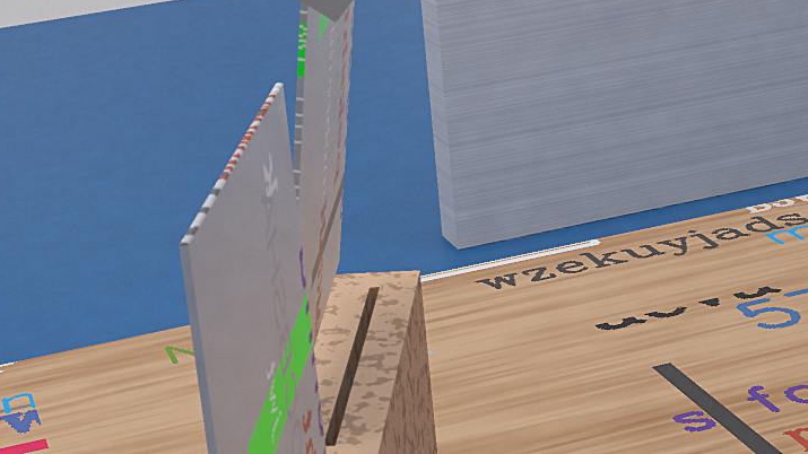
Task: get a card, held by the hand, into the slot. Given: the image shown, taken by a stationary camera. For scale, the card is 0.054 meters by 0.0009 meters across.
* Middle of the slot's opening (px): (354, 358)
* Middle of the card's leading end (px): (312, 342)
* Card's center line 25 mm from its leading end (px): (320, 188)
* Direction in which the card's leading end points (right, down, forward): [-0.06, 0.92, 0.39]
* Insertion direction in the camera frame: [0.10, 0.95, 0.30]
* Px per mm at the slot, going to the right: 6.8
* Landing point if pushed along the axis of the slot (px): (314, 362)
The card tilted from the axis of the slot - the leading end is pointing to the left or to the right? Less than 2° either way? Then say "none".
Left
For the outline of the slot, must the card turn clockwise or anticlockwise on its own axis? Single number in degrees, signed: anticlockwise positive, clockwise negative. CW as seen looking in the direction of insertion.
0.0
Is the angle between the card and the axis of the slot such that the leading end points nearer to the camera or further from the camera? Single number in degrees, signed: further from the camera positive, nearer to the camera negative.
6.0
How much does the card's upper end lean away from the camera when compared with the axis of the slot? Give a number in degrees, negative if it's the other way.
-6.0
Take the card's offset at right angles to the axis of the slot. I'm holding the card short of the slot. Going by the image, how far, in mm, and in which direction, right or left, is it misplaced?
5.8 mm, left
